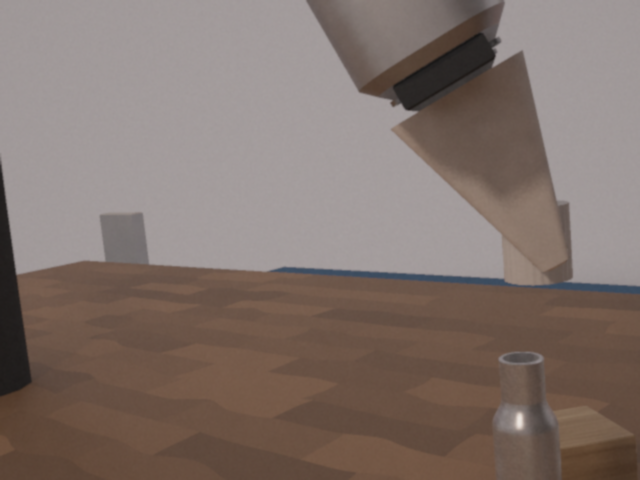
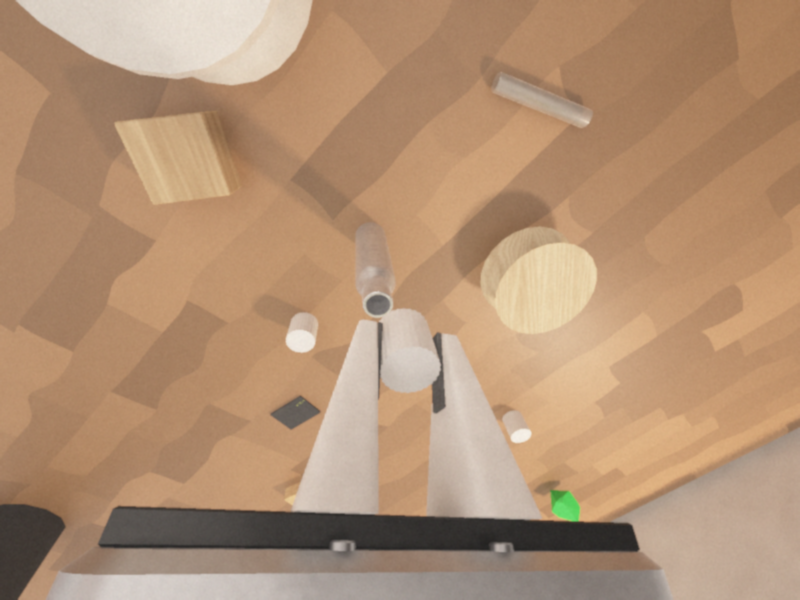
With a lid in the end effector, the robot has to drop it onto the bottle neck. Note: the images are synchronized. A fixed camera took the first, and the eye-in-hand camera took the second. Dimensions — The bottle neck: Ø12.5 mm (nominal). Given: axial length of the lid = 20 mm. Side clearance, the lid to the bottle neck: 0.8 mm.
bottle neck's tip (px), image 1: (520, 357)
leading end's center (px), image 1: (538, 278)
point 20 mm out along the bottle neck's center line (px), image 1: (516, 289)
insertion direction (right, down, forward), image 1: [0.09, 0.99, 0.13]
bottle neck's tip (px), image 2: (378, 305)
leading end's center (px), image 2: (402, 330)
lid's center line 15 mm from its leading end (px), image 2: (408, 358)
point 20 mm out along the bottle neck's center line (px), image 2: (381, 334)
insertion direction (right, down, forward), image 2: [-0.11, -0.51, 0.85]
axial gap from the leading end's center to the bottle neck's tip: 23.9 mm
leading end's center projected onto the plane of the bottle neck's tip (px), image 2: (395, 296)
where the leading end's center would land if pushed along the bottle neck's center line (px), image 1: (543, 363)
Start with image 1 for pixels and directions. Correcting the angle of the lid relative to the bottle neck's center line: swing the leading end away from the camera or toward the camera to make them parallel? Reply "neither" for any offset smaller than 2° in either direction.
neither
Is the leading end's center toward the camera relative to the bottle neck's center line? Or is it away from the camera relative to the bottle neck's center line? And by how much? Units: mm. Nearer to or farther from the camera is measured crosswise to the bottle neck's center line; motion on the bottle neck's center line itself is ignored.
5.4 mm toward
